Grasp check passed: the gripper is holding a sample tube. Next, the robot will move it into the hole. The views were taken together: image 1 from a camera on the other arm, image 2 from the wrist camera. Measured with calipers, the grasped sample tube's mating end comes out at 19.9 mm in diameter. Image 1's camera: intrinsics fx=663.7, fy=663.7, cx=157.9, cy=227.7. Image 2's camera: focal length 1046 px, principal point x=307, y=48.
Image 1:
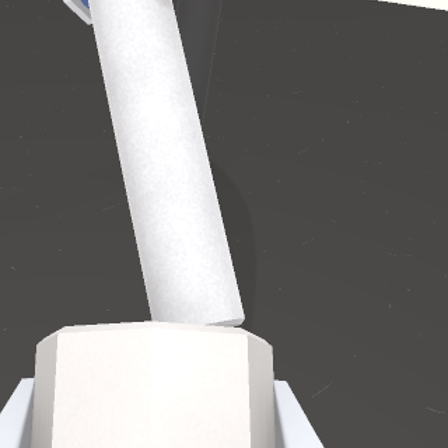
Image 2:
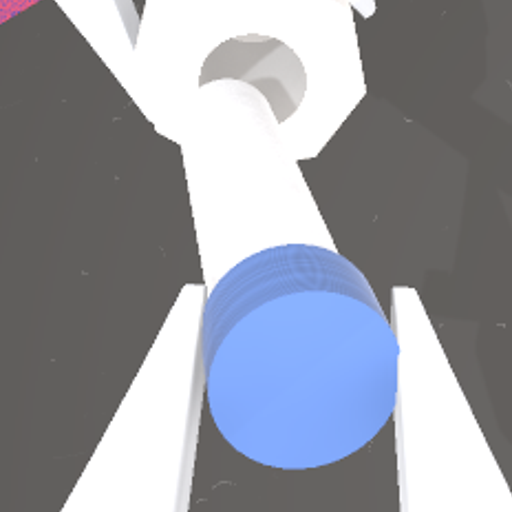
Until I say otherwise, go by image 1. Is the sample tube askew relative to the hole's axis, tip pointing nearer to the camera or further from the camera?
Further

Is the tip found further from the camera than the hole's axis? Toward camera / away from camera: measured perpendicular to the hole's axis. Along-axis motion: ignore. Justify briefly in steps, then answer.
Image 1: tip at x=201, y=332, hole at x=157, y=340
Image 2: tip at x=225, y=123, hole at x=253, y=83
Let g be the gap along the axis, d the offset away from image 1's camera, and s the offset to the right in image 1
s ≈ 9.3 mm
In image 1 it looks 1.7 mm out along the axis: 0.99 g - 0.13 d = 1.7
In image 2 it looks 8.4 mm out along the axis: 0.46 g + 0.75 d + 0.48 s = 8.4
Solving: g = 2.2 mm, d = 3.9 mm
Final answer: Yes

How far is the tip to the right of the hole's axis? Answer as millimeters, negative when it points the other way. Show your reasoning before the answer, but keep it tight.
Tip at x=201, y=332, hole at x=157, y=340
Gap along the axis ≈ 2.2 mm
Pushed straight in, it lands at x=201, y=342
Its miss has a component of 43.7 px to the right
Scale that way ≈ 4.67 px/mm
Offset = 43.7 / 4.67 = 9.4 mm
Final answer: 9.4
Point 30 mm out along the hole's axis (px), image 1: x=158, y=206
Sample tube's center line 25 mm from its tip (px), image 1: x=177, y=222
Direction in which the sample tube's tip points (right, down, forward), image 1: [0.20, 0.96, -0.21]
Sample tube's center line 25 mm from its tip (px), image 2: x=238, y=165
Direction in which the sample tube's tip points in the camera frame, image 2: [-0.17, -0.25, 0.95]
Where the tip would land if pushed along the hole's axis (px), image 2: x=225, y=118

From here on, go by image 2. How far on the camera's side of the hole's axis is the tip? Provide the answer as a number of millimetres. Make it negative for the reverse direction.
-8.4
